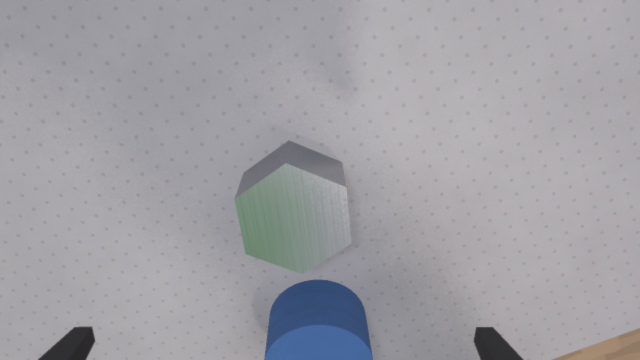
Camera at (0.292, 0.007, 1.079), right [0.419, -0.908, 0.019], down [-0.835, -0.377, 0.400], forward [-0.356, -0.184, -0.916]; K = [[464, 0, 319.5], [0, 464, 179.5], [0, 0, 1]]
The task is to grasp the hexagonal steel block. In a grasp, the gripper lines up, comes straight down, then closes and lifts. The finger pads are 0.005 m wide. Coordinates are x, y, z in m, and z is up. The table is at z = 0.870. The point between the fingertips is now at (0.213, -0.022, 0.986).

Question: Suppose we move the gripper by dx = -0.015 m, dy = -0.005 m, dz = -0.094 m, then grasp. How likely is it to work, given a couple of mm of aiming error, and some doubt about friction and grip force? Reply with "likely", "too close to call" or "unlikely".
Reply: likely

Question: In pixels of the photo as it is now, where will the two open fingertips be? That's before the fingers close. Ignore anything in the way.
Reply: (186, 215) and (400, 216)

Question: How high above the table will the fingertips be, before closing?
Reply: 0.022 m
